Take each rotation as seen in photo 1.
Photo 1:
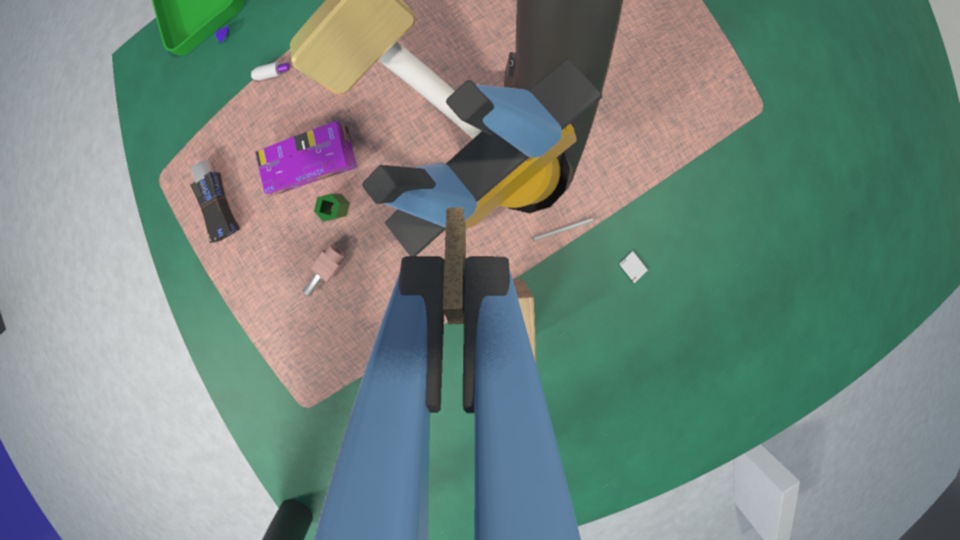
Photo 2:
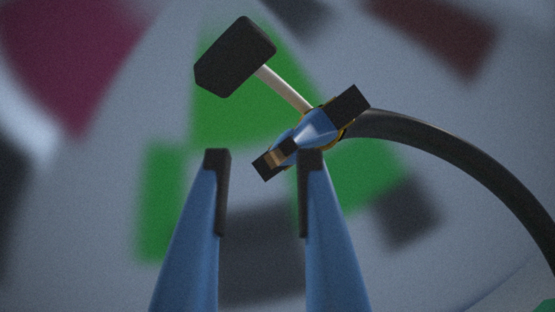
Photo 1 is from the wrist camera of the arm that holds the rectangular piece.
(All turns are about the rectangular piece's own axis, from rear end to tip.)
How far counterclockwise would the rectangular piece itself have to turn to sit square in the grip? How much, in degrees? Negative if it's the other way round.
-4
